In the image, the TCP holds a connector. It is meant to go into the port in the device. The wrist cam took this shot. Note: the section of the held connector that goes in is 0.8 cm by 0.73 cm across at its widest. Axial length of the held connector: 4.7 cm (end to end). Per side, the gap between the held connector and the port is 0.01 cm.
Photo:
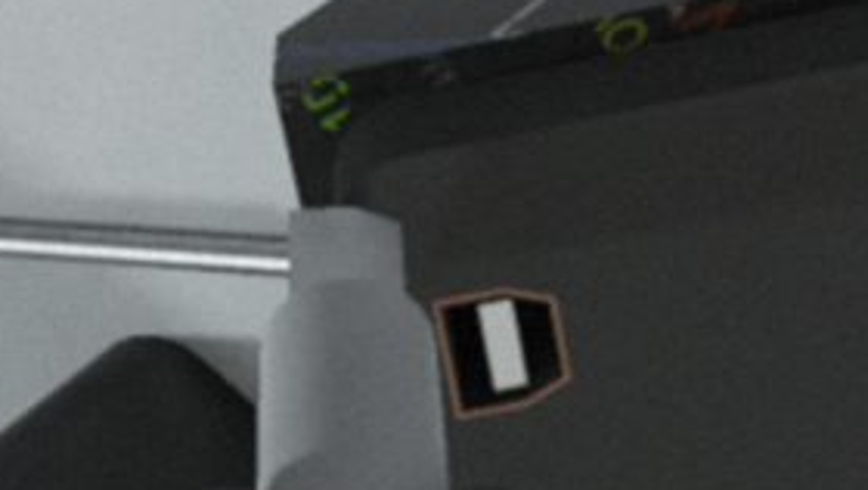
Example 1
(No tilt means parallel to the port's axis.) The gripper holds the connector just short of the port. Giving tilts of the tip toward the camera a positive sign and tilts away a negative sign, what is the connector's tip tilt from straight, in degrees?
+8.1°
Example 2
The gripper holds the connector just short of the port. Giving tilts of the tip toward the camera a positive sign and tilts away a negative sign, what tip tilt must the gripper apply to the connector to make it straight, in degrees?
-8.1°
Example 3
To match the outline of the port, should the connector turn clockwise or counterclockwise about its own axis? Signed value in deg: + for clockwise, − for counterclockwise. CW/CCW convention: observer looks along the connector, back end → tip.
-11.4
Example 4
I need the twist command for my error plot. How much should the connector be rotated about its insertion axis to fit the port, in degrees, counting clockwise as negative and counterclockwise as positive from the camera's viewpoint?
11.4°
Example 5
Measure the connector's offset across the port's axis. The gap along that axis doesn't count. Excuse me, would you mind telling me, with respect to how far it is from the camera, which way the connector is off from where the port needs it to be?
Too near the camera
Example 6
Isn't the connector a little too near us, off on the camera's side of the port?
Yes
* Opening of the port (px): [503, 349]
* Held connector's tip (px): [344, 260]
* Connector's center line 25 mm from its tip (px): [352, 467]
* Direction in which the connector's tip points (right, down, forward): [-0.01, -0.56, 0.83]
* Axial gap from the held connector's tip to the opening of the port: 4.2 mm
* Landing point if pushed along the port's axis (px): [344, 238]
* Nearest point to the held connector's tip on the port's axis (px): [507, 373]
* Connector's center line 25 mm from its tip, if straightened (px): [345, 414]
